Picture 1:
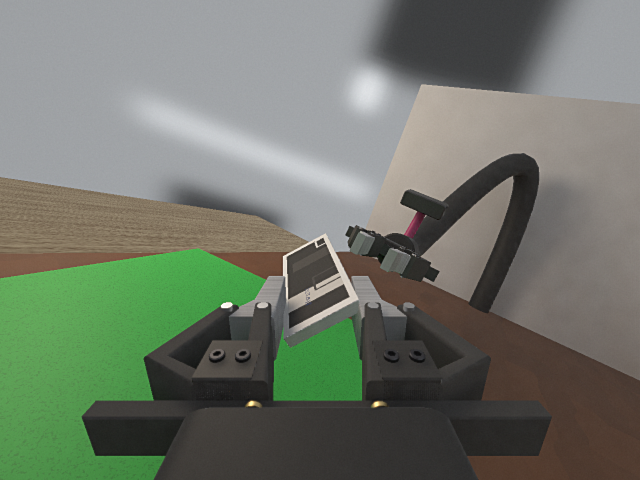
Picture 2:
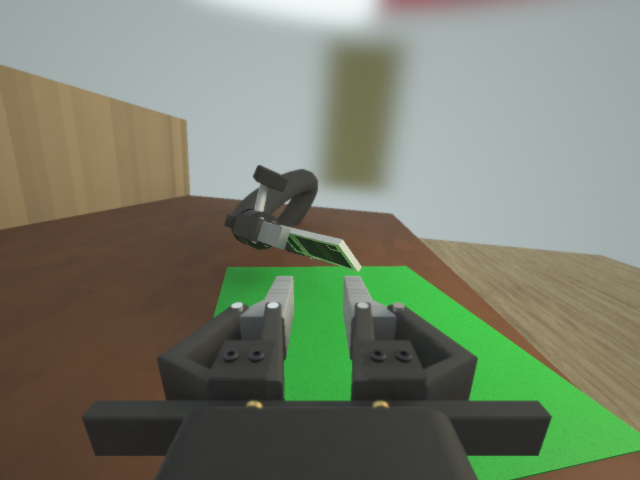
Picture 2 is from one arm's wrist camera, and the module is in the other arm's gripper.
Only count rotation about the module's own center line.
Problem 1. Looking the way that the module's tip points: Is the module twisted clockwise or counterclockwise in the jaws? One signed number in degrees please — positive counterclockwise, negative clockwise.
27
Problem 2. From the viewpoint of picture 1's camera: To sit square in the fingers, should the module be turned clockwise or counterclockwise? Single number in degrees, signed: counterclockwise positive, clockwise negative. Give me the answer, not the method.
-27
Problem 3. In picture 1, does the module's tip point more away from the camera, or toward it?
Away
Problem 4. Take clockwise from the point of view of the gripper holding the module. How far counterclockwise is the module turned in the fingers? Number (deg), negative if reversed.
27
